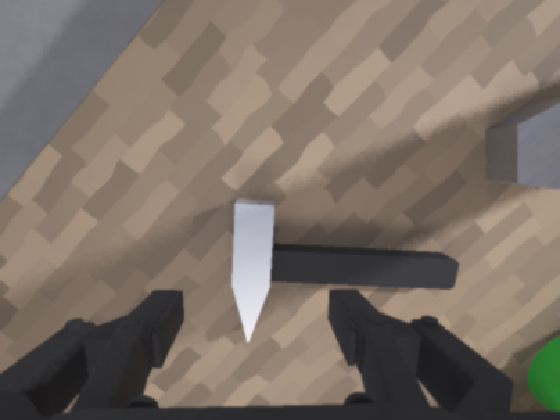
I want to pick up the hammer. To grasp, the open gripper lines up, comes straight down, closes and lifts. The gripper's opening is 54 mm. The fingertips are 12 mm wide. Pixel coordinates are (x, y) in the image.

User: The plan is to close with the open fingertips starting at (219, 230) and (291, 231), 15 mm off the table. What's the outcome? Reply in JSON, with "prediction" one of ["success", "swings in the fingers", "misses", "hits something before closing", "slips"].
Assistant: {"prediction": "success"}
